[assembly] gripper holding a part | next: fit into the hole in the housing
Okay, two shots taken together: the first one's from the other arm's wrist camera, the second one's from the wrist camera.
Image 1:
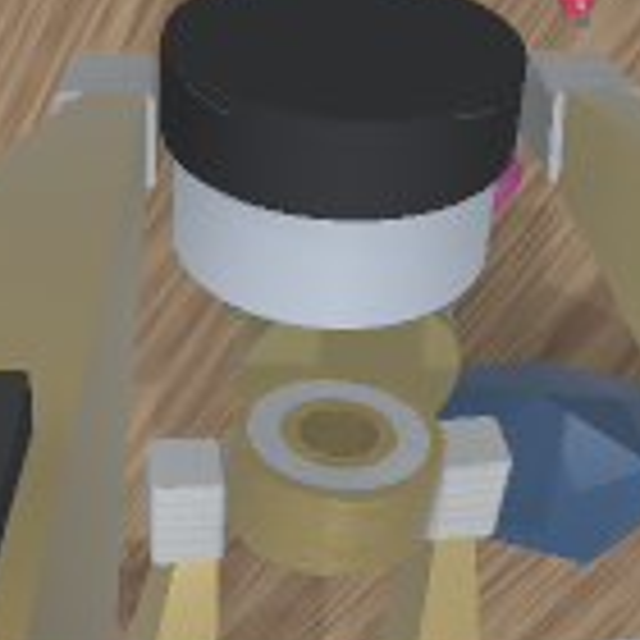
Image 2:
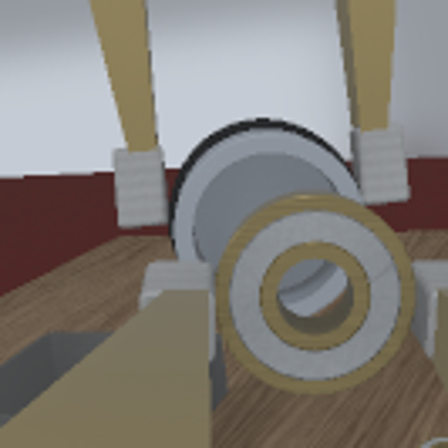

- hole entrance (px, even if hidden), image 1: (329, 238)
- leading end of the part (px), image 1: (338, 432)
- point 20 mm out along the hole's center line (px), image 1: (317, 381)
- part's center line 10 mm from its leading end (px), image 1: (328, 493)
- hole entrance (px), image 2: (271, 230)
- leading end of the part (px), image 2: (311, 282)
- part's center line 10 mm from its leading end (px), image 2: (314, 293)
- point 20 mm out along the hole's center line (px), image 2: (279, 252)
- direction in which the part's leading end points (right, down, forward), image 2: [0.04, -0.05, 1.00]
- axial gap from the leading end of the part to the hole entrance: 30.5 mm
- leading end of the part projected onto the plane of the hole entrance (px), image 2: (292, 244)
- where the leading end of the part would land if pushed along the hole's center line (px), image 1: (358, 224)

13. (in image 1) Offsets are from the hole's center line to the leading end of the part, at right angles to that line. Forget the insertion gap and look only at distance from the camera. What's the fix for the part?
Move it toward the camera.

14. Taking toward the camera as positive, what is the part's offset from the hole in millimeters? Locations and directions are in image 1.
-3.2 mm

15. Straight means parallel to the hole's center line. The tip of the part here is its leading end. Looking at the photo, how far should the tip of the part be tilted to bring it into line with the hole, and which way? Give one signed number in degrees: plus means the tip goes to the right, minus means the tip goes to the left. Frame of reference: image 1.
-3°

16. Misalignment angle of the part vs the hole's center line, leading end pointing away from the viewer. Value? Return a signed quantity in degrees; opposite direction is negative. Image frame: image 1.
+5

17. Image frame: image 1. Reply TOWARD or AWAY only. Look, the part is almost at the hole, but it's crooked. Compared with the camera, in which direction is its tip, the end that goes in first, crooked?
AWAY

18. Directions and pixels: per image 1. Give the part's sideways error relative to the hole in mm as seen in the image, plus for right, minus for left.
+3.0 mm

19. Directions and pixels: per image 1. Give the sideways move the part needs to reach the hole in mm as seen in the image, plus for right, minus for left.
-3.0 mm
